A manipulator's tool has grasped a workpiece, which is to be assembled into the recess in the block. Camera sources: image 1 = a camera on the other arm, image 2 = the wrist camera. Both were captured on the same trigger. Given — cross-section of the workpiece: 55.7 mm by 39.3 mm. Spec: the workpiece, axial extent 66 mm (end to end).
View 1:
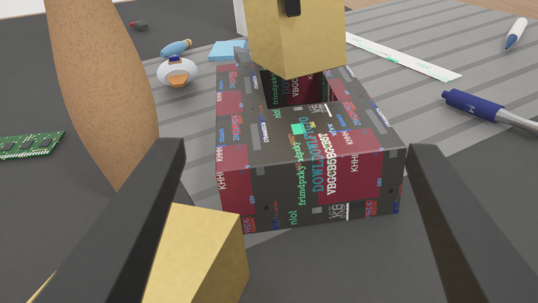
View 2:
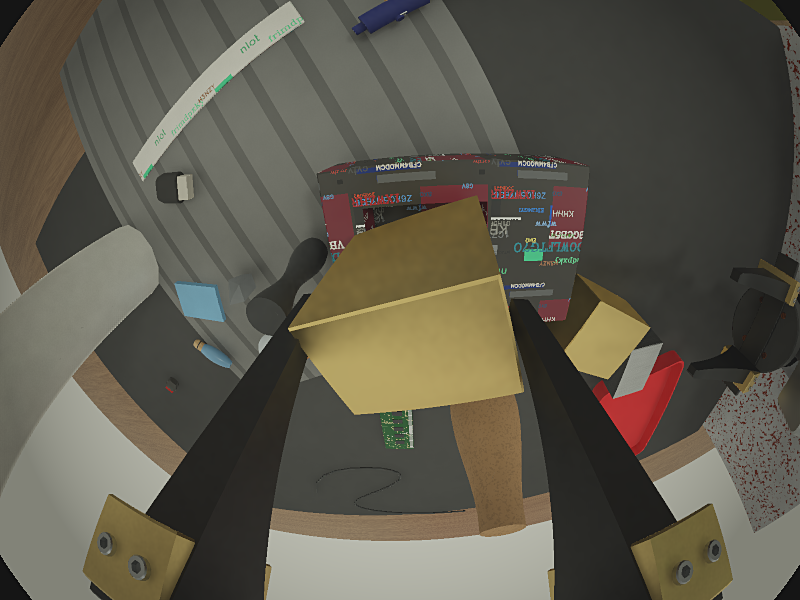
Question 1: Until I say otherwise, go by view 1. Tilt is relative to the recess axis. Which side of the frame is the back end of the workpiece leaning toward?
Left

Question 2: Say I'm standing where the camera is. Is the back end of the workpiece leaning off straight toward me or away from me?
Away

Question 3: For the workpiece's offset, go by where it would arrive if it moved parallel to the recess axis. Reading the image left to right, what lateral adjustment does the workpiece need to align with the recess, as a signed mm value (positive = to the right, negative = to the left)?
-1.3 mm
